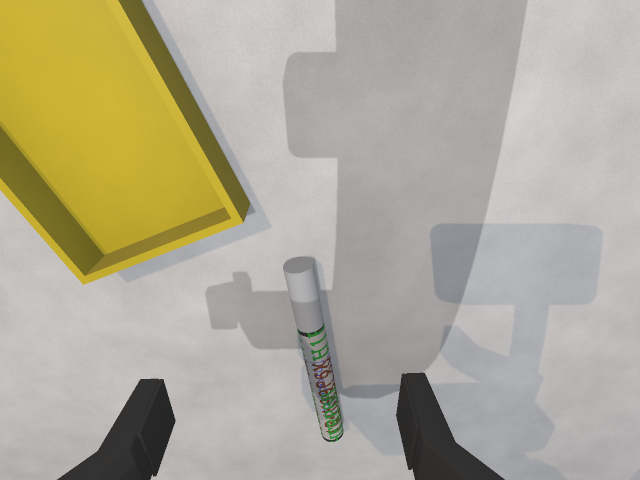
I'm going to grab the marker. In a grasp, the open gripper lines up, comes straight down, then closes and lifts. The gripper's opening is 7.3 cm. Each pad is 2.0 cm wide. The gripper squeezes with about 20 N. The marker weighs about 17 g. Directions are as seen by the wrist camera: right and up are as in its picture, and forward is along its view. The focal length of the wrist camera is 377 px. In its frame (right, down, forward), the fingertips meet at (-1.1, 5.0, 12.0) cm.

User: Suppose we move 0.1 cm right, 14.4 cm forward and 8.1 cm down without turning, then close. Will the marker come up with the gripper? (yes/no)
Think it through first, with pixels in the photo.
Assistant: Open fingertips: (252, 428) and (356, 425)
Their height above the table: 0.6 cm
Way in: clear.
The fingers overlap it by 1.0 cm from their tips.
Width at the pads: 1.5 cm
Once gripped, the pads press on it head-on.
Weight: about 17 g
Center of mass: (317, 359), 6.6 cm horizontally from the middle of where it's gripped
The pads can hold that.
Answer: yes
